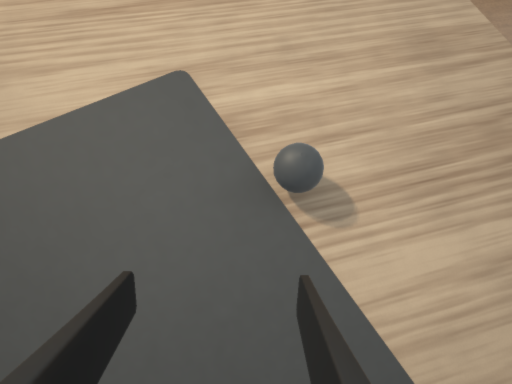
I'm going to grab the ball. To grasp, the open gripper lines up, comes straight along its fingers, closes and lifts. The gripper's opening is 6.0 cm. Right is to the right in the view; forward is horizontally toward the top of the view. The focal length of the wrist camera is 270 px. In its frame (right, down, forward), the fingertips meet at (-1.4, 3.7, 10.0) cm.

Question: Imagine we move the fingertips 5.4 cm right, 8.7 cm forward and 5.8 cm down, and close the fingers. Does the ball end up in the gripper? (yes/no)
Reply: yes

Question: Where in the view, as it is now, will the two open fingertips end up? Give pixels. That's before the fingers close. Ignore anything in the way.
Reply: (266, 167) and (350, 170)

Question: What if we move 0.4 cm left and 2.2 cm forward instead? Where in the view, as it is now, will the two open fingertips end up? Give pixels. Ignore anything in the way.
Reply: (137, 232) and (285, 236)

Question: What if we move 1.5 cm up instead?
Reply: (118, 286) and (306, 290)

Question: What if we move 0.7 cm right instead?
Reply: (154, 290) and (315, 294)
